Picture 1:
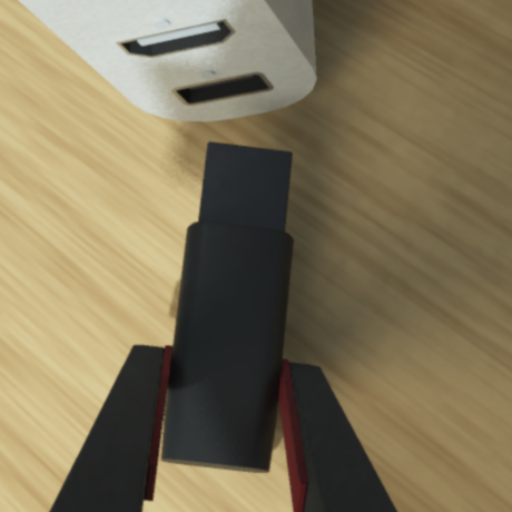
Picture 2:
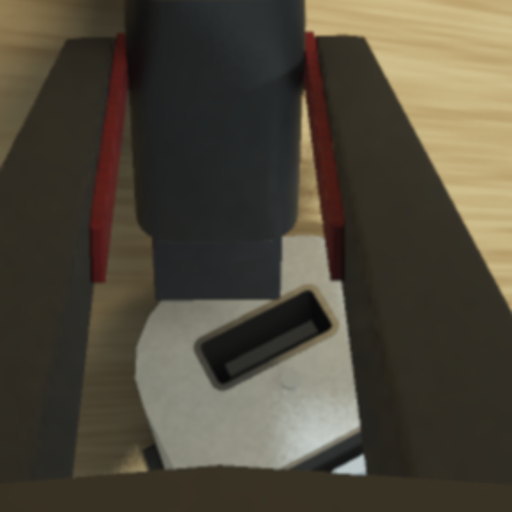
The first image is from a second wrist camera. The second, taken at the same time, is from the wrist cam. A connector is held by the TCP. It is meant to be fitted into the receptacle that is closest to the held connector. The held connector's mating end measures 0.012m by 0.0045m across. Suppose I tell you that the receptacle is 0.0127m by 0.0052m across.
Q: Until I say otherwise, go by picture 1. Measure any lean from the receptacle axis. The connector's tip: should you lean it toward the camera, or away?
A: away
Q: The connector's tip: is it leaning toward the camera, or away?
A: toward
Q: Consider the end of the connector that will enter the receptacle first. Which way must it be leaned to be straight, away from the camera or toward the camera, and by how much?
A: Away from the camera, 3.5°
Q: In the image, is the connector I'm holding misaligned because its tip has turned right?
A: Yes
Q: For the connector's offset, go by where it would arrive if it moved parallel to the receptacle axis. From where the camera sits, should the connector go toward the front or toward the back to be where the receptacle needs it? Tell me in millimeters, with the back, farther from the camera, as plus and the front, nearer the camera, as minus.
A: -1.5 mm
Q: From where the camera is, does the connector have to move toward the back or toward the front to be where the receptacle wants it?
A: front
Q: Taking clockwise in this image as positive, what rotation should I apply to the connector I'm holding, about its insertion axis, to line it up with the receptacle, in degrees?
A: -25.0°
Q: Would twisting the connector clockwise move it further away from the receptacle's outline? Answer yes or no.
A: Yes
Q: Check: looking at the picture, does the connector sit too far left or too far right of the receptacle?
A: Too far right
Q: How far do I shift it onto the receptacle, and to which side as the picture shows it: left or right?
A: 3.5 mm to the left
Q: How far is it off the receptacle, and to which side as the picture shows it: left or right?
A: 3.5 mm to the right
